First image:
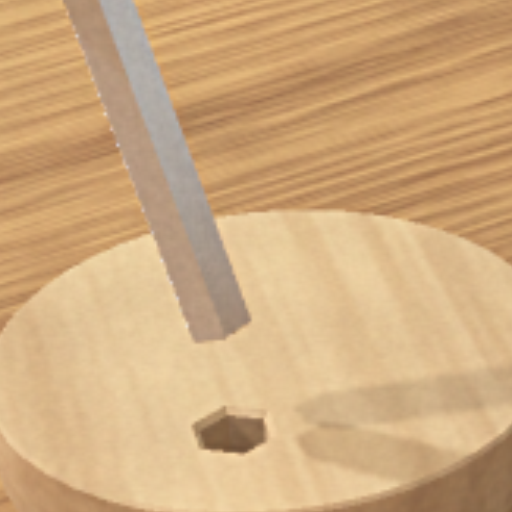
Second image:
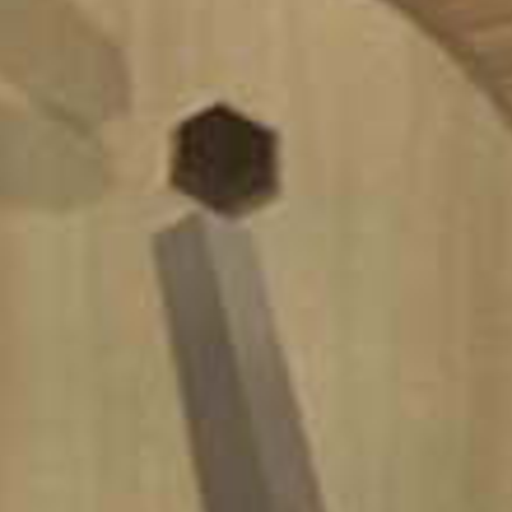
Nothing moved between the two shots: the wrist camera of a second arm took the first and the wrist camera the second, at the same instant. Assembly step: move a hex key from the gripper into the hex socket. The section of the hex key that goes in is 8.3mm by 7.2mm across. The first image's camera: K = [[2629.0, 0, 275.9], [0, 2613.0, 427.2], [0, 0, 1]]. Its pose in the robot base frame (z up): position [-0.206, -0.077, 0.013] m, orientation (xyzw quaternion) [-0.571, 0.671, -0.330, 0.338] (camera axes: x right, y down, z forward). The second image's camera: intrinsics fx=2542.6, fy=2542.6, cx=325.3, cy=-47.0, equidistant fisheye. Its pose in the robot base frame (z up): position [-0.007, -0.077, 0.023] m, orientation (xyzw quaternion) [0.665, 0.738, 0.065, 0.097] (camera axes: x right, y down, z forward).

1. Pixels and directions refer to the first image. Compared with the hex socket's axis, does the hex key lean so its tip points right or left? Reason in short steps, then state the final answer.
Tip at [221, 329]
30 mm back along its center line: [134, 97]
If it were straight, that would be at [197, 99]
The difference has a component of 62.9 px left
At about 8.98 px/mm, that's 62.9 / 8.98 = 7.0 mm
Its back end leans asin(7.0 / 30) = 13° that way, so its tip points right
=> right

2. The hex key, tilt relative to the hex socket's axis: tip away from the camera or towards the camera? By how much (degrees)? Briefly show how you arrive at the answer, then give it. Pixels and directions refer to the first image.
If it were straight, the hex key would be seen about 59° from end-on
It's seen about 68° from end-on
Its back end leans 68 - 59 = 9° away from the camera, so its tip points towards the camera
=> 9° towards

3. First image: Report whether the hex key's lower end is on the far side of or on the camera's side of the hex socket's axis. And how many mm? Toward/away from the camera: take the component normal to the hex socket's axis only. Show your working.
The first image: tip at [221, 329], hex socket at [234, 429]
The second image: tip at [200, 255], hex socket at [218, 161]
Let g be the gap along the axis, d the offset away from the first image's camera, and s the offset to the right in the first image
s ≈ -0.4 mm
In the first image it looks 11.9 mm out along the axis: 0.83 g + 0.55 d = 11.9
In the second image it looks 6.7 mm out along the axis: 0.32 g + 0.94 d + 0.15 s = 6.7
Solving: g = 12.4 mm, d = 3.0 mm
=> 3.0 mm to the far side

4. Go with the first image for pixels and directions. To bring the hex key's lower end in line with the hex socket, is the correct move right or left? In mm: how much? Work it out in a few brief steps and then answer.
Tip at [221, 329], hex socket at [234, 429]
Gap along the axis ≈ 12.3 mm
Pushed straight in, it lands at [230, 415]
Its miss has a component of 3.0 px left
Scale that way ≈ 8.41 px/mm
Offset = 3.0 / 8.41 = 0.4 mm
=> 0.4 mm right

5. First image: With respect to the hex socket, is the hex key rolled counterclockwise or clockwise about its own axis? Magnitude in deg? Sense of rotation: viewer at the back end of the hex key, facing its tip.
0°
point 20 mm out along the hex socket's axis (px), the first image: [219, 285]
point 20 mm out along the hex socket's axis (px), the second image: [189, 251]
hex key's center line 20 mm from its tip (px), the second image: [235, 410]
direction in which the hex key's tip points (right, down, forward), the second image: [-0.15, -0.40, 0.90]
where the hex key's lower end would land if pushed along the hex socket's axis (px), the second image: [217, 200]
